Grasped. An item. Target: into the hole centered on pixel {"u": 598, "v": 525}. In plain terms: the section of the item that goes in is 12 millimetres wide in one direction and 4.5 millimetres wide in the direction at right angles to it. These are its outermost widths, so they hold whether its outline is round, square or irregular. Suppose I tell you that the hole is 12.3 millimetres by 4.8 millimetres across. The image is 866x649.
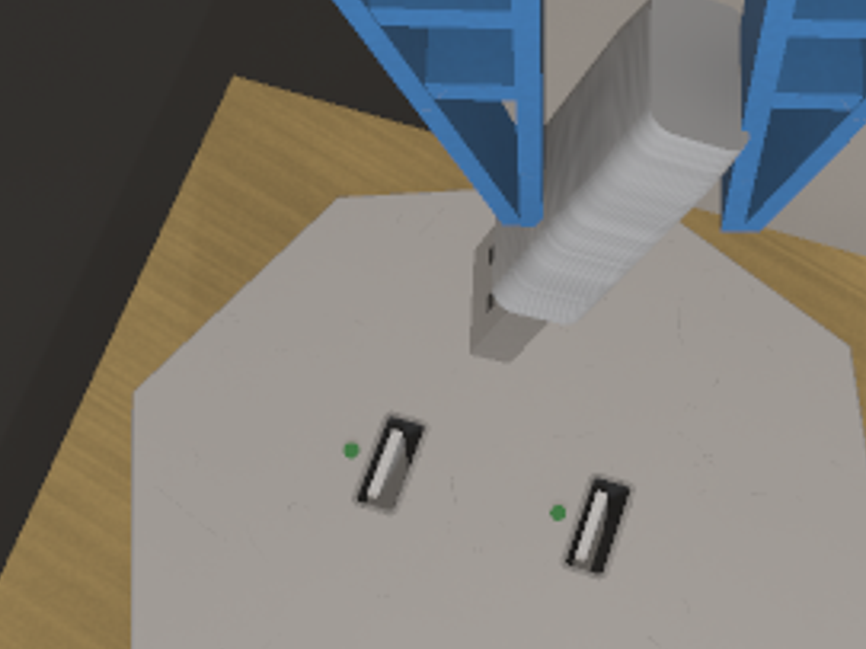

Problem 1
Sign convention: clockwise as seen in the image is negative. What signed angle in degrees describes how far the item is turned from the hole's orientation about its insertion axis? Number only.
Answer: 16

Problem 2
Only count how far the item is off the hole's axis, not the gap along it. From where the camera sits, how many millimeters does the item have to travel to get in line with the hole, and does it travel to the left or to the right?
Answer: 12.6 mm, to the right

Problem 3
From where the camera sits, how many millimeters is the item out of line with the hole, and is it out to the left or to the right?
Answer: 12.6 mm, to the left

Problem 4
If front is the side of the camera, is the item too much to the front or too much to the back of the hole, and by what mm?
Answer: Too much to the back, 6.0 mm.

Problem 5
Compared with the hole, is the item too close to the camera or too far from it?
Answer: Too far

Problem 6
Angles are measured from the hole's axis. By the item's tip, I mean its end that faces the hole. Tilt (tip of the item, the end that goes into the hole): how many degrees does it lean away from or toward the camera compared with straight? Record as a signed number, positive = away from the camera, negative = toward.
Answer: 2°

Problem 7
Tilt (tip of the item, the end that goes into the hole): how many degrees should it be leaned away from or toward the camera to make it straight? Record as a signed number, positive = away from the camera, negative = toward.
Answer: -2°

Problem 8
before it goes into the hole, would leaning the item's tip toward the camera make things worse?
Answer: no

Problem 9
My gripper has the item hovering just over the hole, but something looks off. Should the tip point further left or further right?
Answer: Further right.
